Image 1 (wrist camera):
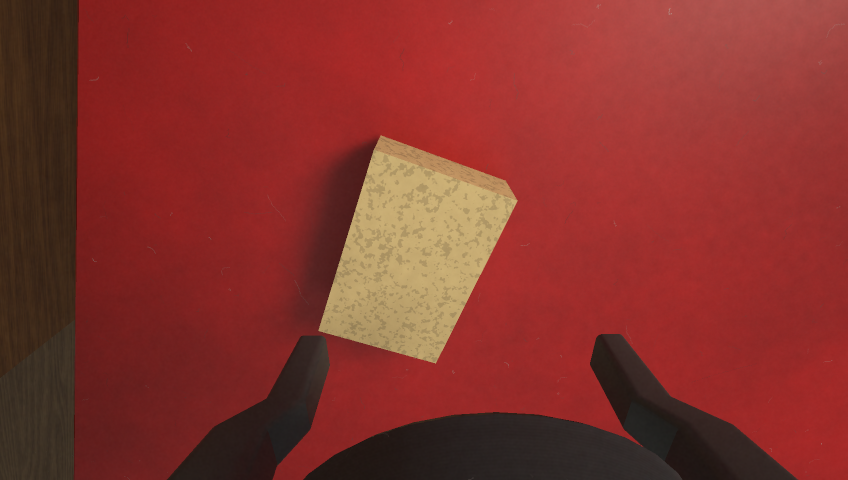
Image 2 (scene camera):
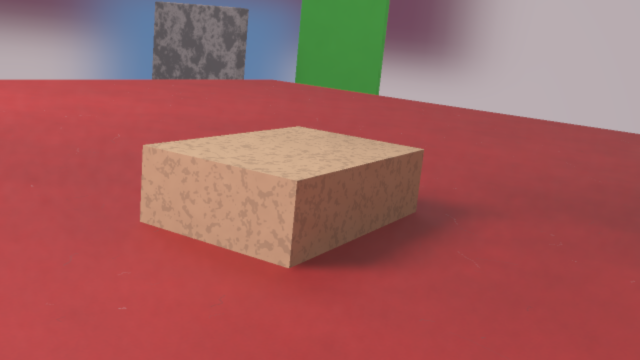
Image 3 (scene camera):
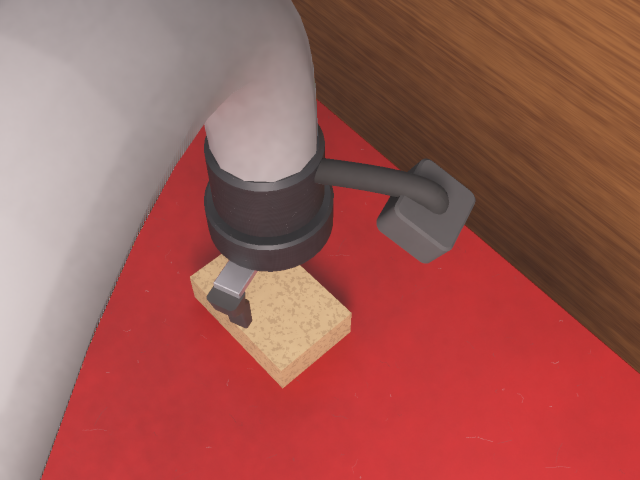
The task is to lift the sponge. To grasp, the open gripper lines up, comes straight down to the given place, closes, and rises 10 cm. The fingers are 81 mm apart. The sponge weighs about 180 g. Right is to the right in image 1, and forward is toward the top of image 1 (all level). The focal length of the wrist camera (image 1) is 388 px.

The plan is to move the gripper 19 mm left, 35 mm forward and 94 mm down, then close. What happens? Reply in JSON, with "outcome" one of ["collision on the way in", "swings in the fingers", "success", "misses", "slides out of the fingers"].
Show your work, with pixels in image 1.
Open fingertips: (324, 159) and (492, 158)
Their height above the table: 16 mm
Way in: clear.
The fingers overlap it by 14 mm from their tips.
They meet a corner or a slope.
That's too steep for friction to hold.
Answer: {"outcome": "slides out of the fingers"}
